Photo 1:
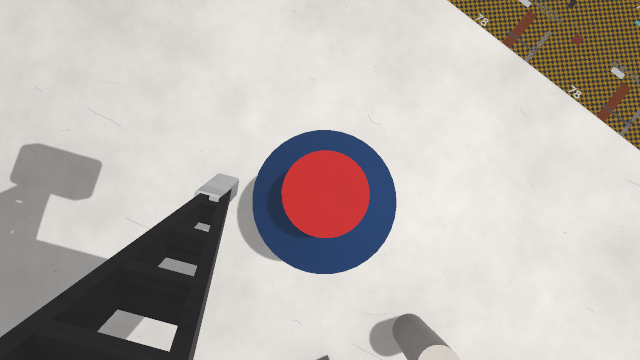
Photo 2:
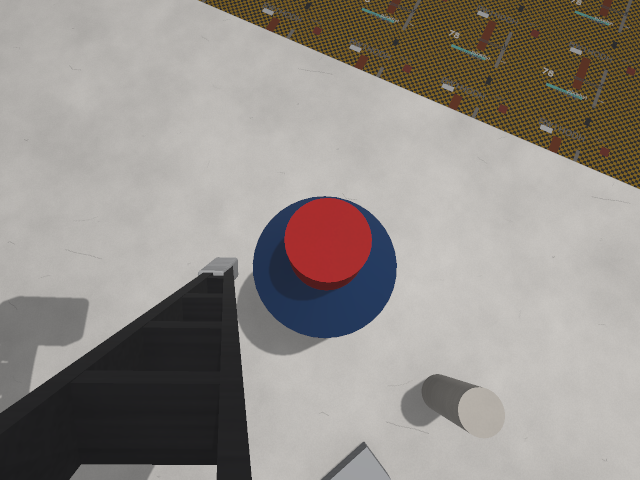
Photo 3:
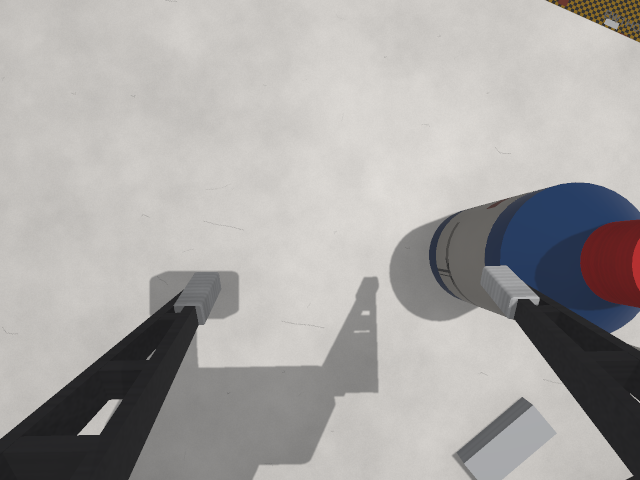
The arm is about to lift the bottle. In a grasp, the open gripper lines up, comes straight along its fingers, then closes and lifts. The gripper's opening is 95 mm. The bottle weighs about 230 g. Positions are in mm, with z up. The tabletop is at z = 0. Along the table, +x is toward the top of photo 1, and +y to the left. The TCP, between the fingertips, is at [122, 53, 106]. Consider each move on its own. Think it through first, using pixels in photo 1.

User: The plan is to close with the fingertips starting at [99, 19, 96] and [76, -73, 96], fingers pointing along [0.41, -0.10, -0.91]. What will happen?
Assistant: Open fingertips: [194, 210] and [413, 266]
Their height above the table: 96 mm
Way in: clear.
The fingers overlap it by 11 mm from their tips.
They meet a corner or a slope.
That's too steep for friction to hold.
Answer: It slips out of the fingers as they lift.

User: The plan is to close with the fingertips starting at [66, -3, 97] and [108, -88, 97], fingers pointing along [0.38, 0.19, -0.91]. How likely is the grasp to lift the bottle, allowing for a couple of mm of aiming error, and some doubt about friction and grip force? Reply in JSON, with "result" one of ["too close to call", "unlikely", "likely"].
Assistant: Open fingertips: [243, 291] and [445, 188]
Their height above the table: 97 mm
Way in: clear.
The fingers overlap it by 10 mm from their tips.
They meet a corner or a slope.
That's too steep for friction to hold.
Answer: {"result": "unlikely"}

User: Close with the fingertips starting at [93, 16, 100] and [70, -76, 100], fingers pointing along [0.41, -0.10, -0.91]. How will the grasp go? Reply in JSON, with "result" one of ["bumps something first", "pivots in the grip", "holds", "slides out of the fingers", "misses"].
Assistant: Open fingertips: [197, 223] and [422, 282]
Their height above the table: 100 mm
Way in: clear.
The fingers overlap it by 4 mm from their tips.
They meet a corner or a slope.
That's too steep for friction to hold.
Answer: {"result": "slides out of the fingers"}

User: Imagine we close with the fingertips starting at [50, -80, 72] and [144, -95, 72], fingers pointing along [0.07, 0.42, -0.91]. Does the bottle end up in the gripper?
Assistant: Open fingertips: [416, 314] and [440, 122]
Their height above the table: 72 mm
Way in: clear.
Between the pads: nothing. They close 21 mm to the side of it.
Answer: No.
